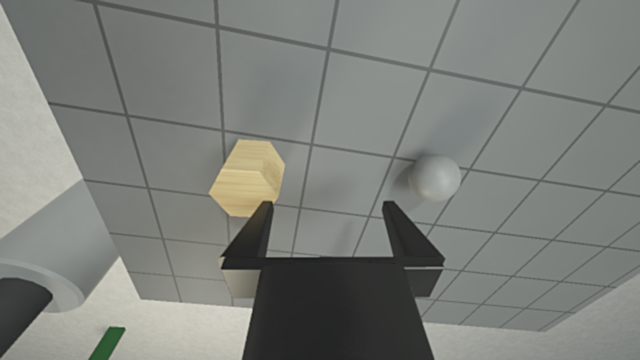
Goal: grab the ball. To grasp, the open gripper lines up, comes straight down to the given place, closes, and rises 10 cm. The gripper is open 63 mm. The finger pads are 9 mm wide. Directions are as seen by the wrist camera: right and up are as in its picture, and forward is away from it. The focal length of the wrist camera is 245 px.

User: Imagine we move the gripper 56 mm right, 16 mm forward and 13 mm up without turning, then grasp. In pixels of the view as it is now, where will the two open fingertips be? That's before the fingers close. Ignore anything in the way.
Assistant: (365, 183) and (463, 183)

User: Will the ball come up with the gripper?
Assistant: Yes
